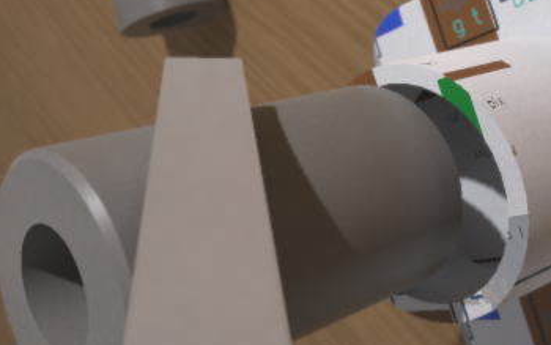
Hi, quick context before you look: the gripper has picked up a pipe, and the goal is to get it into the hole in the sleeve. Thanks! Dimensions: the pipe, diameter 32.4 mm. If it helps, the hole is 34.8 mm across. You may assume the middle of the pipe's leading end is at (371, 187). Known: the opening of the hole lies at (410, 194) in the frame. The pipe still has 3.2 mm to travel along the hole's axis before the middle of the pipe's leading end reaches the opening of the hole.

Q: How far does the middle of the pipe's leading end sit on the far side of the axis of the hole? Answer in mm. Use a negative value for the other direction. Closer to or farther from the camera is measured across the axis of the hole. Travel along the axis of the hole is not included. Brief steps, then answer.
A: Tip at (371, 187), hole at (410, 194)
Gap along the axis ≈ 3.2 mm
Pushed straight in, it lands at (385, 182)
Its miss has a component of 18.6 px away from the camera
Scale that way ≈ 4.55 px/mm
Offset = 18.6 / 4.55 = 4.1 mm
=> 4.1
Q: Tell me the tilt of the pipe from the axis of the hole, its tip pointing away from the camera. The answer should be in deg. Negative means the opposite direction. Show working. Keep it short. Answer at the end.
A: If it were straight, the pipe would be seen about 47° from end-on
It's seen about 42° from end-on
Its back end leans 47 - 42 = 5° toward the camera, so its tip points away from the camera
=> 5
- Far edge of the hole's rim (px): (340, 216)
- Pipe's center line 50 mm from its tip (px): (101, 274)
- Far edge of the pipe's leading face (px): (304, 210)
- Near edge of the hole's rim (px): (497, 166)
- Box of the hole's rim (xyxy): [332, 83, 508, 303]
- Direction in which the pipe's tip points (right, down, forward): [0.78, -0.16, 0.61]
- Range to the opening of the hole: 12.7 cm
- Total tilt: 6 degrees
